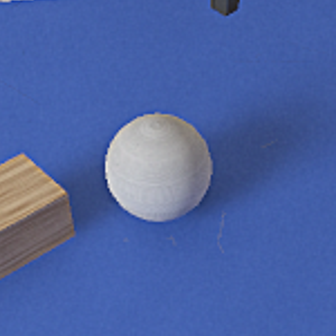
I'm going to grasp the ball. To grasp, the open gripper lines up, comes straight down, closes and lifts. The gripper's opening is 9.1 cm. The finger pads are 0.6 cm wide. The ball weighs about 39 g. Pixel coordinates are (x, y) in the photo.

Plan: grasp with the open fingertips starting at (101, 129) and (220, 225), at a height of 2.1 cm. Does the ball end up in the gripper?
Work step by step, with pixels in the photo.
Way in: clear.
The fingers overlap it by 2.9 cm from their tips.
Width at the pads: 4.9 cm
Once gripped, the pads press on it head-on.
Weight: about 39 g
Center of mass: (158, 168), 0.1 cm horizontally from the middle of where it's gripped
The pads can hold that.
Answer: Yes
